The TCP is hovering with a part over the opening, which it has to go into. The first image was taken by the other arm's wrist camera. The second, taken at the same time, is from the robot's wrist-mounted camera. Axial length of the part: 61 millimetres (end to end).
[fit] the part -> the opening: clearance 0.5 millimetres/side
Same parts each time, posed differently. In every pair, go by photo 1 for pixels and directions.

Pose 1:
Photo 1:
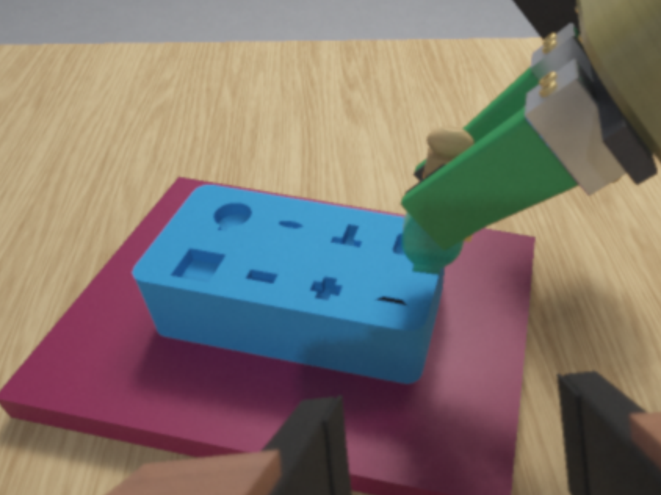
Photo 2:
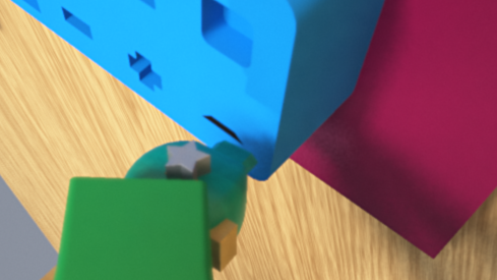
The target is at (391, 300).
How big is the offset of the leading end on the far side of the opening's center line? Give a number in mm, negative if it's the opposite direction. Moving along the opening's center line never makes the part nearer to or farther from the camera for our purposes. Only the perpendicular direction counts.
8.1
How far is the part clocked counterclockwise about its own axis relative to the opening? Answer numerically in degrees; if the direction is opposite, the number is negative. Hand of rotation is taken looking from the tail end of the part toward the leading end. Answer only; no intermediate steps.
9
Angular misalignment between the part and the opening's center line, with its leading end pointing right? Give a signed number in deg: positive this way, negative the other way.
-6
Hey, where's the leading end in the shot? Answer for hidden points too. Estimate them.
(425, 272)

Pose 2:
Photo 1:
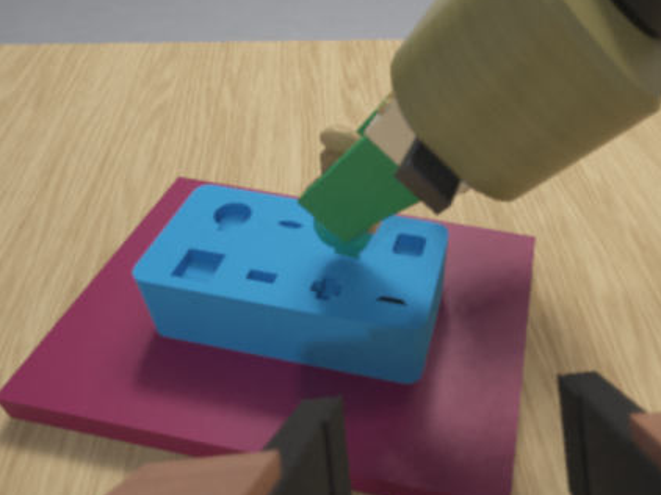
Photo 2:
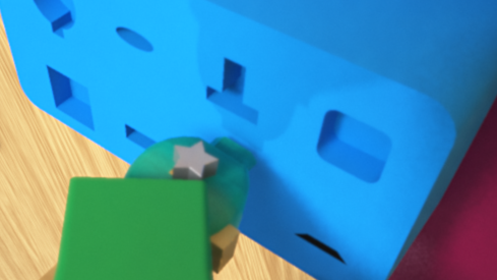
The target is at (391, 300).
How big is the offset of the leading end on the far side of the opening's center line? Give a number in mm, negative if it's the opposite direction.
23.9
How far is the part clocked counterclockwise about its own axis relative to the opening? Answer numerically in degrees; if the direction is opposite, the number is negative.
-5
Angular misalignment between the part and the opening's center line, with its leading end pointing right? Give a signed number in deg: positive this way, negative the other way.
0
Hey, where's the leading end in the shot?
(347, 255)
